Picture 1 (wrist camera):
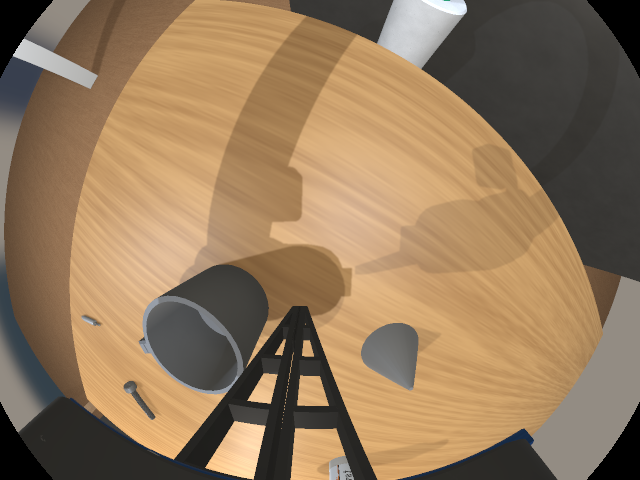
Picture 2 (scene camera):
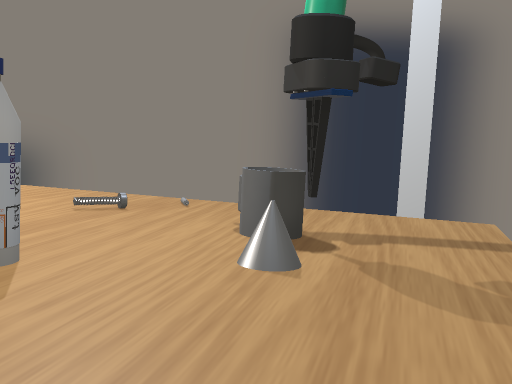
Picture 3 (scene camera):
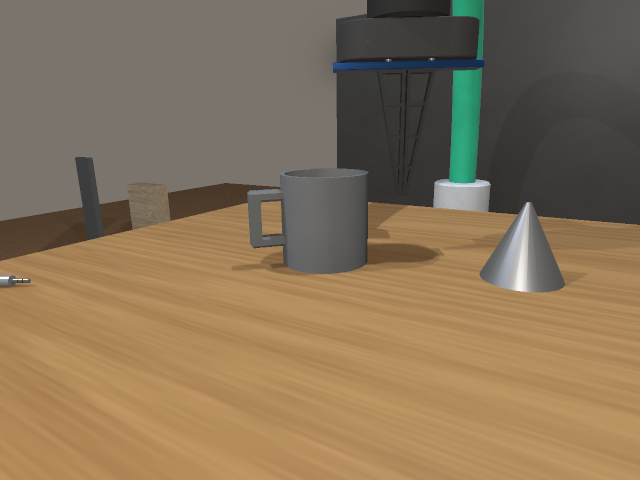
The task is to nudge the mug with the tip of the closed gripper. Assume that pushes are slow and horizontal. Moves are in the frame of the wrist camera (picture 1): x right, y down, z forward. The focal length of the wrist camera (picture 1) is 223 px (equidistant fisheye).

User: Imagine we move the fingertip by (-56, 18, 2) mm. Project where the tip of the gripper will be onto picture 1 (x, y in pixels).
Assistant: (218, 329)

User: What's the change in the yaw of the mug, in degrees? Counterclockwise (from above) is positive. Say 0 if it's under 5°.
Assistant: 0

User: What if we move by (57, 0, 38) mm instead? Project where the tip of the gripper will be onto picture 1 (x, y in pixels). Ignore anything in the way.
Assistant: (377, 294)

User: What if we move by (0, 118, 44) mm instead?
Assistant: (307, 406)

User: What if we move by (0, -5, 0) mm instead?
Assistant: (299, 303)

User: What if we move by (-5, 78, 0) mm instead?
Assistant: (296, 407)
